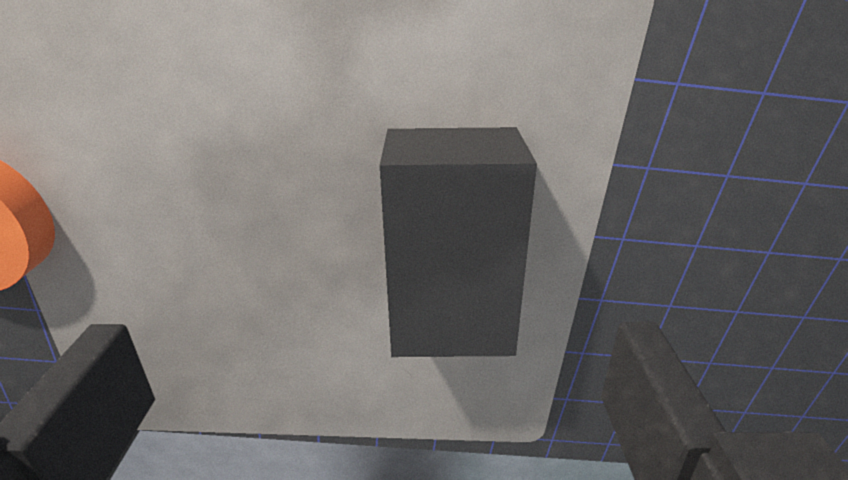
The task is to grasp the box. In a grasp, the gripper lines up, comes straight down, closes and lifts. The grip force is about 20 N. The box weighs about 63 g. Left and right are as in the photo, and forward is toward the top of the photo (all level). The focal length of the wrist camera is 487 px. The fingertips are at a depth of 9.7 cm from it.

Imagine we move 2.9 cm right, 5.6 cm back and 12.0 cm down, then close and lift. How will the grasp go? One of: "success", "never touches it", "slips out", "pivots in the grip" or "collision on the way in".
success

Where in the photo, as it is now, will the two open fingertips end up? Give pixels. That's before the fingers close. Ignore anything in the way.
[365, 269] and [563, 268]

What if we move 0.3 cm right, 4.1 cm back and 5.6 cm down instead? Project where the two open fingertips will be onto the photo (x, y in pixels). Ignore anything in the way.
[267, 335] and [540, 334]
